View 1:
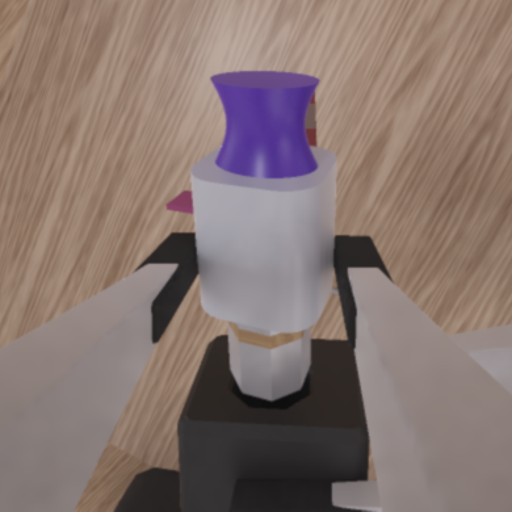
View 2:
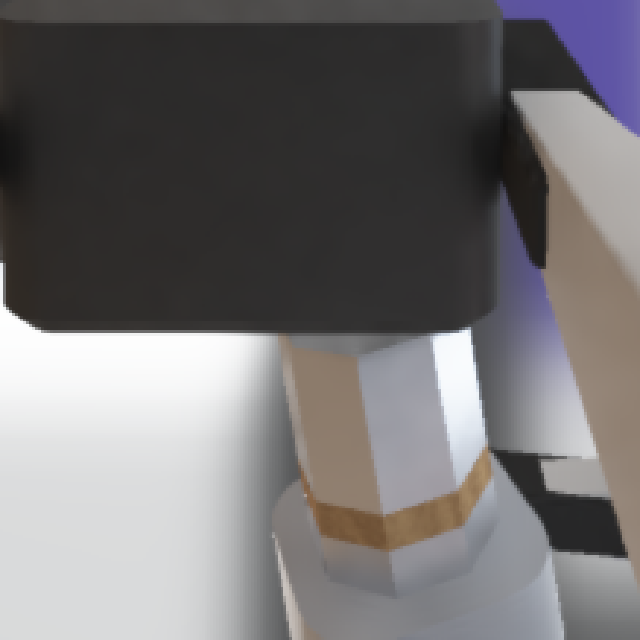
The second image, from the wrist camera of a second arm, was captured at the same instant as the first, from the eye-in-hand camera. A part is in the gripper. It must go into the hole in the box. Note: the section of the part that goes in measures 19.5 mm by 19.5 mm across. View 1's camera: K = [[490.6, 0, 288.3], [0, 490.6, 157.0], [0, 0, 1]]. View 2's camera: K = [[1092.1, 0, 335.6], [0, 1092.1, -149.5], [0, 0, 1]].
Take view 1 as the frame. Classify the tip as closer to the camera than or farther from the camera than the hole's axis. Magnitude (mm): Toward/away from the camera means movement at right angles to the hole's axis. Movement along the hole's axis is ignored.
9 mm closer
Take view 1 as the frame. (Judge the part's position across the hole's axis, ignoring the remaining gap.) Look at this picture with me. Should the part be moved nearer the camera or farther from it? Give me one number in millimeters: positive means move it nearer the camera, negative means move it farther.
-9 mm
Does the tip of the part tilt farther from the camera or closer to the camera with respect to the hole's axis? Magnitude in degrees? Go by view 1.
9° farther
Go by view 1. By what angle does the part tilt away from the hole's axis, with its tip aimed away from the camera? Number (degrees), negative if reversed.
9
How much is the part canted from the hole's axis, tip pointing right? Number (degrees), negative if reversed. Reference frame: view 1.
1
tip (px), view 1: (270,370)
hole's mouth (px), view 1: (271,379)
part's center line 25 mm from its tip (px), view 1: (268,290)
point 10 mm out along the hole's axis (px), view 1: (271,348)
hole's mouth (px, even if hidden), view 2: (286,222)
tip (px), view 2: (367,306)
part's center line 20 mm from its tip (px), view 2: (396,480)
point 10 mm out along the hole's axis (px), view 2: (286,311)
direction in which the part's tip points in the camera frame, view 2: [-0.16, -0.98, -0.06]
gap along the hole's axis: 9 mm
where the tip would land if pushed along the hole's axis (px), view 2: (367,224)
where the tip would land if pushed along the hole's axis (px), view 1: (270,400)
